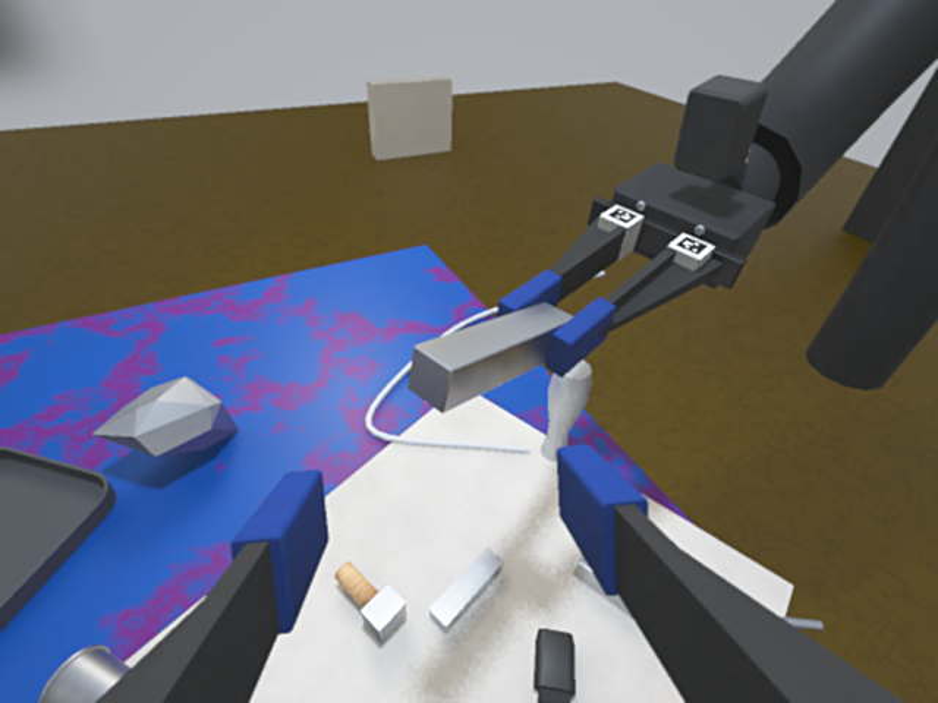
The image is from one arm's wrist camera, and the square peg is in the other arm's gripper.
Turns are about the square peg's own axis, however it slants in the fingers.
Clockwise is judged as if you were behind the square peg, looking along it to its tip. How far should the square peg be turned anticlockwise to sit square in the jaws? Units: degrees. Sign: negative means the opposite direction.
+4
